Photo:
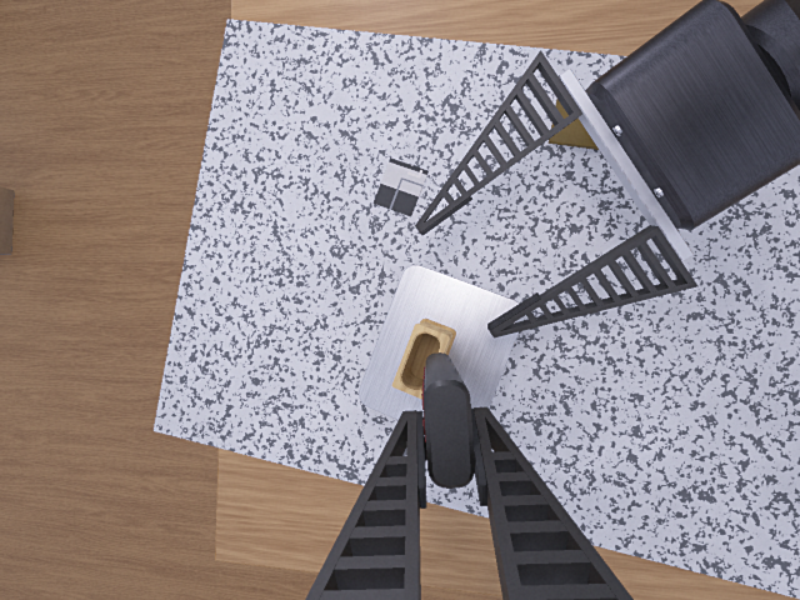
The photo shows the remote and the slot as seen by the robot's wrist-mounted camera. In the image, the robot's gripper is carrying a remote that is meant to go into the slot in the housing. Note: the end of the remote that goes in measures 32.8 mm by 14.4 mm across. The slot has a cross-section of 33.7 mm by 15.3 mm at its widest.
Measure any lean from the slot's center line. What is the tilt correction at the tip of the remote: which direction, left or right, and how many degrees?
Right, 6°
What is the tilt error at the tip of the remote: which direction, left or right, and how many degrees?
Left, 6°
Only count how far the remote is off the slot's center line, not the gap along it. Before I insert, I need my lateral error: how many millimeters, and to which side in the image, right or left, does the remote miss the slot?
12.1 mm, right
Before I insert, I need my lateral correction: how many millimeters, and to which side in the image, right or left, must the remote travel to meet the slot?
12.1 mm, left
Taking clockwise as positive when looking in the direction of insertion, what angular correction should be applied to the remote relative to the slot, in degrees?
24°
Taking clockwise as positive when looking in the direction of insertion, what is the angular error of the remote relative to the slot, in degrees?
-24°
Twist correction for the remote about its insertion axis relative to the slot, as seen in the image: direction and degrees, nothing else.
clockwise 24°
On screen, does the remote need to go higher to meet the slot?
Yes
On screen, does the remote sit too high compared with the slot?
No
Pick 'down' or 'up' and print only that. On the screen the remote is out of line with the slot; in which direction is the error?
down
